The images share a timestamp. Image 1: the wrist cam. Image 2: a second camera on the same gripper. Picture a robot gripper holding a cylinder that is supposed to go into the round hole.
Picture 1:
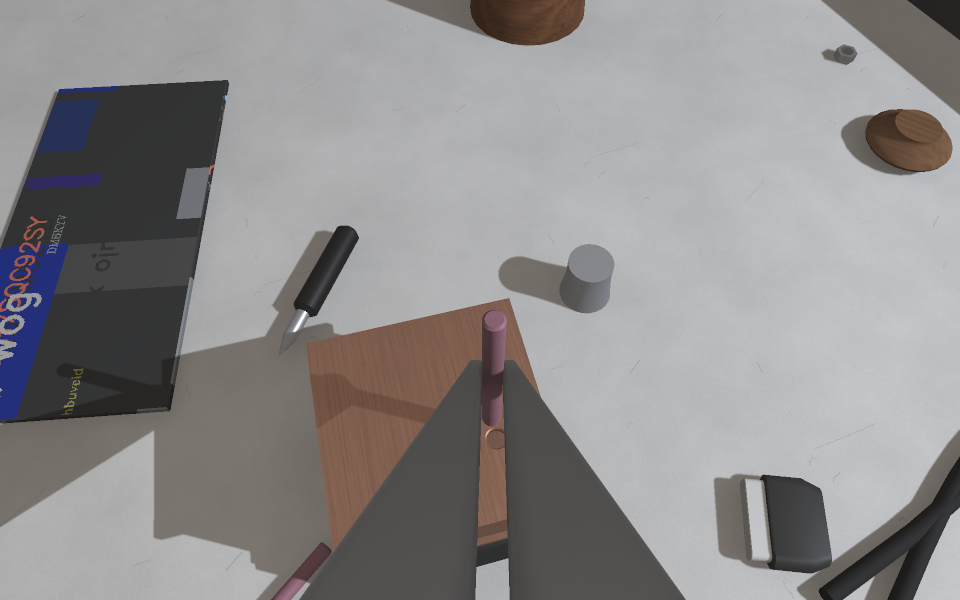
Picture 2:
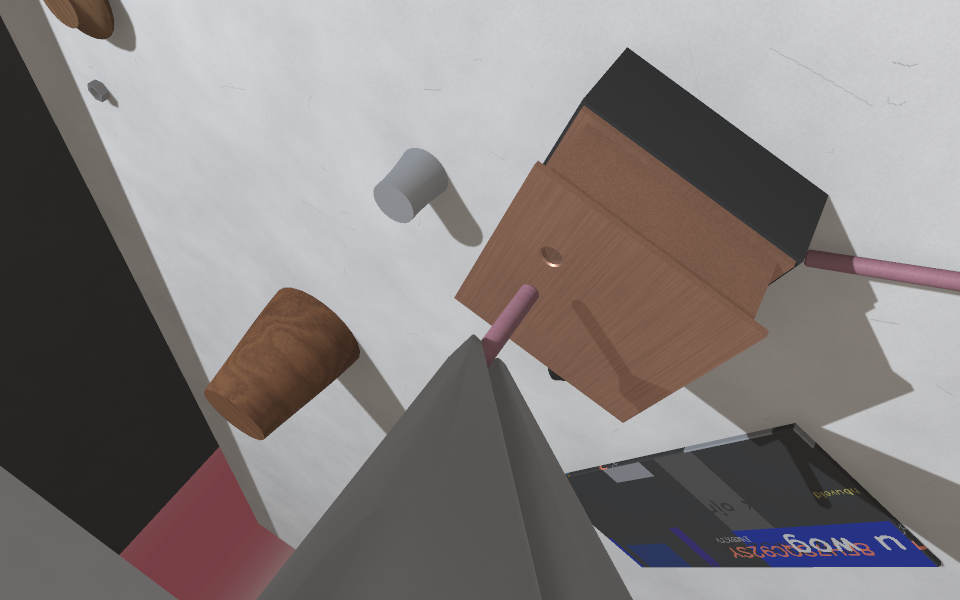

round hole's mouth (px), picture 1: (496, 438)
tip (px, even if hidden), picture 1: (491, 418)
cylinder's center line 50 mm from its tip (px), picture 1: (493, 336)
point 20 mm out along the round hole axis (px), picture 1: (496, 413)
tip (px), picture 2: (531, 290)
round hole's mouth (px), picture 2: (551, 256)
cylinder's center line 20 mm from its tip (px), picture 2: (491, 344)
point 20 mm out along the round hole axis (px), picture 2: (514, 307)
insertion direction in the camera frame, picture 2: [0.50, -0.67, 0.55]
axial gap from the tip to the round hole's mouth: 11.0 mm
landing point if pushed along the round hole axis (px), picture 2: (550, 263)
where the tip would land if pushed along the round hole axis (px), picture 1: (491, 431)

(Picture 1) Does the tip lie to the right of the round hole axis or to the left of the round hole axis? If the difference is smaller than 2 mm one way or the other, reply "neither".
neither

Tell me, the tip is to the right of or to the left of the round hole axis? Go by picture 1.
left

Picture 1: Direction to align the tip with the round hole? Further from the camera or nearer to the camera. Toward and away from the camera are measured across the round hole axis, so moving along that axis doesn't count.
nearer

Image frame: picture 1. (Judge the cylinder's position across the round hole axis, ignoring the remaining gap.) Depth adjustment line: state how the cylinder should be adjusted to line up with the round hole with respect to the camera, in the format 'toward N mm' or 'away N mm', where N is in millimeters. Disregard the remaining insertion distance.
toward 2.1 mm

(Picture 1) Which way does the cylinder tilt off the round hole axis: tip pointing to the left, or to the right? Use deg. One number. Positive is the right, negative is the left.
-0.7

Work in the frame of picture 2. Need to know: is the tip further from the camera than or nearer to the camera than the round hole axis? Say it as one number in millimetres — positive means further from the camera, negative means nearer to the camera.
2.4

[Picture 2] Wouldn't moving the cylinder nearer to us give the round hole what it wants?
Yes
